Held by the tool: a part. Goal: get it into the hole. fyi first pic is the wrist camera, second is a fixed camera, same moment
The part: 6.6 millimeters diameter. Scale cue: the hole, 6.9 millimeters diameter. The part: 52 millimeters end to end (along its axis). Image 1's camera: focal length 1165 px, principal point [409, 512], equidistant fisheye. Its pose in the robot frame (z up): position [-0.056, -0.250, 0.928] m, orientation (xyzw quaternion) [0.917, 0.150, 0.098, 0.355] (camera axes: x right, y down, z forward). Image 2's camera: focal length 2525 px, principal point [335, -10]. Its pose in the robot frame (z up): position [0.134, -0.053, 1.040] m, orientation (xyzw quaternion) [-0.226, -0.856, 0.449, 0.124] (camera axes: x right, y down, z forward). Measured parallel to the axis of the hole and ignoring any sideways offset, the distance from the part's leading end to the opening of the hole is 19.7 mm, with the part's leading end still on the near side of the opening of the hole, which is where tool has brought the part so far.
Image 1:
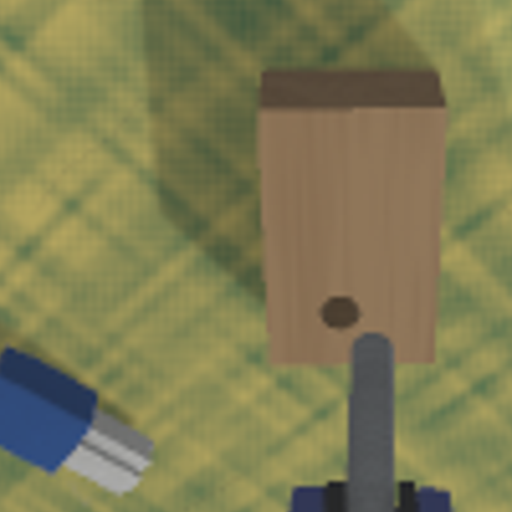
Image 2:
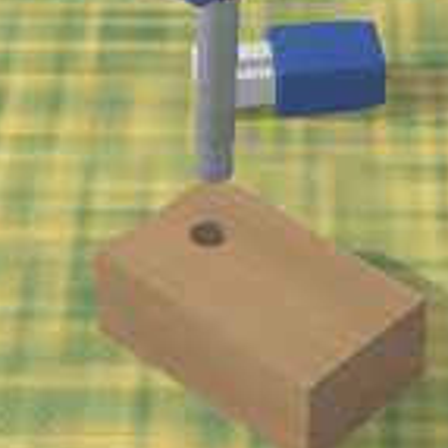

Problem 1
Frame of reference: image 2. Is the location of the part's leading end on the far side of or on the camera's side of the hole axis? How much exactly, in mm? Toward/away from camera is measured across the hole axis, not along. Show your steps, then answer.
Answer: Image 2: tip at [212, 170], hole at [209, 234]
Image 1: tip at [372, 350], hole at [340, 312]
Let g be the gap along the axis, d the offset away from image 2's camera, and s the offset to the right in image 2
s ≈ 0.9 mm
In image 2 it looks 10.4 mm out along the axis: 0.77 g + 0.64 d = 10.4
In image 1 it looks 4.7 mm across the axis (right is positive): -0.73 d - 0.68 s = 4.7
Solving: g = 19.6 mm, d = -7.3 mm
Answer: camera's side, 7.3 mm
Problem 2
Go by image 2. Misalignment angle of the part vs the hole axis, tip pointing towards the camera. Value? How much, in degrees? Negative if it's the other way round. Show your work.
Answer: If it were straight, the part would be seen about 51° from end-on
It's seen about 53° from end-on
Its back end leans 53 - 51 = 2° away from the camera, so its tip points towards the camera
Answer: +2
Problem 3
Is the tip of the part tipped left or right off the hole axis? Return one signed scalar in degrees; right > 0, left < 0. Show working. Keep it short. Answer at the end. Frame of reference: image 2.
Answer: Tip at [212, 170]
30 mm back along its center line: [218, 18]
If it were straight, that would be at [209, 22]
The difference has a component of 9.3 px right
At about 6.28 px/mm, that's 9.3 / 6.28 = 1.5 mm
Its back end leans asin(1.5 / 30) = 3° that way, so its tip points left
Answer: -3
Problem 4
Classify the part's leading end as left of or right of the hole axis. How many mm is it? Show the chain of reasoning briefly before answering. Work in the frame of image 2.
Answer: Tip at [212, 170], hole at [209, 234]
Gap along the axis ≈ 19.7 mm
Pushed straight in, it lands at [215, 261]
Its miss has a component of 5.3 px right
Scale that way ≈ 5.83 px/mm
Offset = 5.3 / 5.83 = 0.9 mm
Answer: right, 0.9 mm
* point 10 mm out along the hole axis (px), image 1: [341, 345]
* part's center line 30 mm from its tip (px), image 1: [370, 473]
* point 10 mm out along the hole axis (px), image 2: [208, 188]
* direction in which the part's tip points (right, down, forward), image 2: [-0.06, 0.84, 0.54]
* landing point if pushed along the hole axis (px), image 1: [366, 284]
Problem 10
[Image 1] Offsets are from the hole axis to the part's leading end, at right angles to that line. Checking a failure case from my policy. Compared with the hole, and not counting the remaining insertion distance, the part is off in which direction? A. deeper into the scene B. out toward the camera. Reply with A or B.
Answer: B
